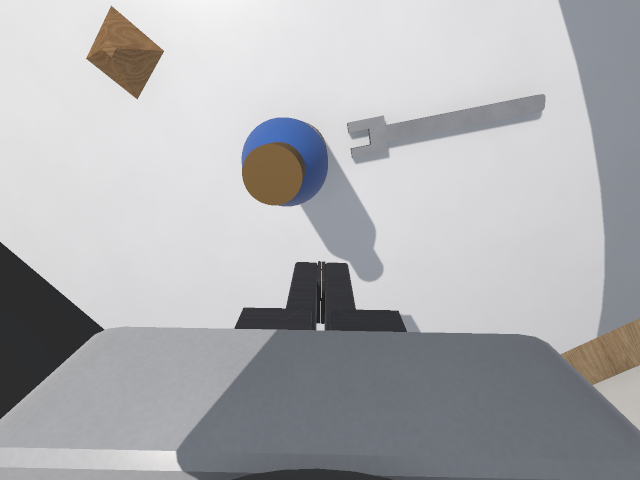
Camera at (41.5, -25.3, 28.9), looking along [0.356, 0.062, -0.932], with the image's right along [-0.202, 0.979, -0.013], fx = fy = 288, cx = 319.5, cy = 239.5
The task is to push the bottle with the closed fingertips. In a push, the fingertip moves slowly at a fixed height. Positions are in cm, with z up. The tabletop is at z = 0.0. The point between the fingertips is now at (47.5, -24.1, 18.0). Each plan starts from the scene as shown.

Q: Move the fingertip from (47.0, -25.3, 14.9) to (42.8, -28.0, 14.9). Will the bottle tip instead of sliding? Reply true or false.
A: true

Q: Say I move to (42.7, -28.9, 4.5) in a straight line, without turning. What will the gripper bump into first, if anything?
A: The bottle

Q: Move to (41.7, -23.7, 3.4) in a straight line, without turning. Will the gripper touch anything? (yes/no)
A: yes
